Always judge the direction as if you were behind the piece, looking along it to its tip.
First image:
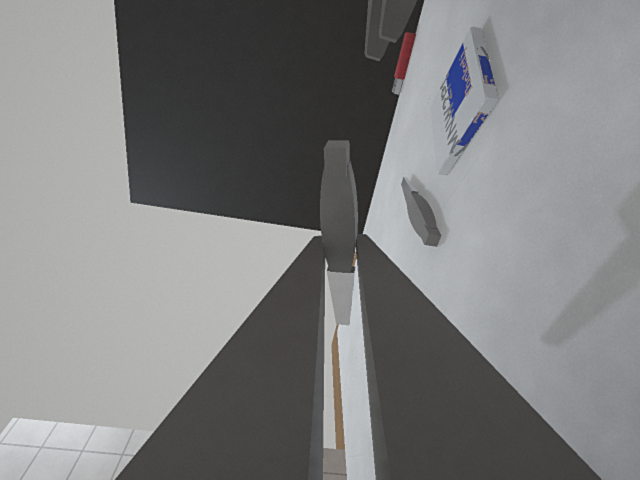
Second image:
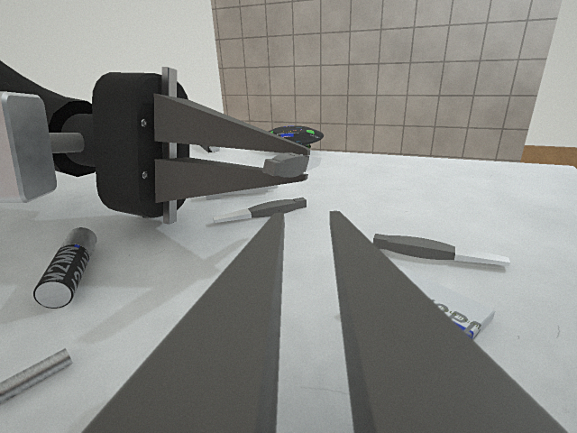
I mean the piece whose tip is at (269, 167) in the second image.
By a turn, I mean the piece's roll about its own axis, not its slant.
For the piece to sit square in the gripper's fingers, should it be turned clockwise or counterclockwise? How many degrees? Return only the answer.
clockwise, 10°
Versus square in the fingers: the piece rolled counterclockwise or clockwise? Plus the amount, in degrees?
counterclockwise, 10°
